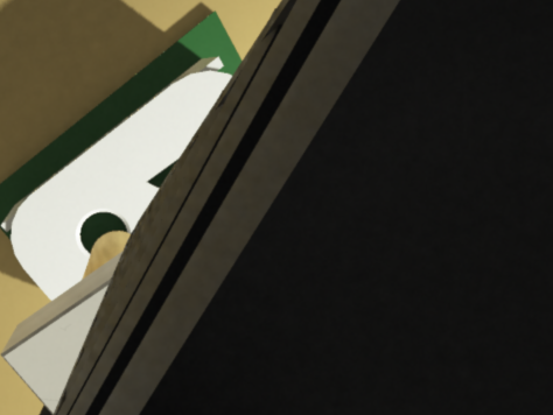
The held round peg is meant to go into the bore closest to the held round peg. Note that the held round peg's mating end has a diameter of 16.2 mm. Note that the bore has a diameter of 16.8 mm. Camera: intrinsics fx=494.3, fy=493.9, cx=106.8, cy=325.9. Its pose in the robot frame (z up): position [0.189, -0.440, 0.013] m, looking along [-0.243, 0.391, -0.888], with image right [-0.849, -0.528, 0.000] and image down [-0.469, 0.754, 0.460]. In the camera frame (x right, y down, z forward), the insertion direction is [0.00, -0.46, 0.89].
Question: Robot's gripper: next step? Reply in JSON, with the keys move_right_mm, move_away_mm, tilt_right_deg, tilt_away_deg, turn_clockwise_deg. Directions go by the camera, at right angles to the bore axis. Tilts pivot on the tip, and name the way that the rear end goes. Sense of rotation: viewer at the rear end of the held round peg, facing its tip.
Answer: {"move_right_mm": -4.5, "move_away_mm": 1.0, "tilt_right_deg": 3, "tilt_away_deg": 6, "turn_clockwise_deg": 0}
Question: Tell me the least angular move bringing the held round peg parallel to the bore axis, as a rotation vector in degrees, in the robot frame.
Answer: [-3, -5, 0]
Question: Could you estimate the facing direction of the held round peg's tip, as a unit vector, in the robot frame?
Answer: [-0.09, 0.06, -0.99]
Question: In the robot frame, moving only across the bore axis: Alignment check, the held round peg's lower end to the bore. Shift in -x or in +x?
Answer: +x
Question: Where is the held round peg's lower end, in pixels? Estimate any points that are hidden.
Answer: (118, 256)
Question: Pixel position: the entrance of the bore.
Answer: (103, 236)
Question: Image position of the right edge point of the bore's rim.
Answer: (127, 235)
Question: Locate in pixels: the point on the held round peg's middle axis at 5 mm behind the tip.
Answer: (117, 260)
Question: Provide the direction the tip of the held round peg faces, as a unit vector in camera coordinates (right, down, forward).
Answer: [0.05, -0.37, 0.93]
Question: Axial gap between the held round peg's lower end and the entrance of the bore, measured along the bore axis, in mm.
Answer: 24.2 mm
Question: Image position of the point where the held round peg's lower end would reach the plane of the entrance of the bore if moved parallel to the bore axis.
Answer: (116, 233)
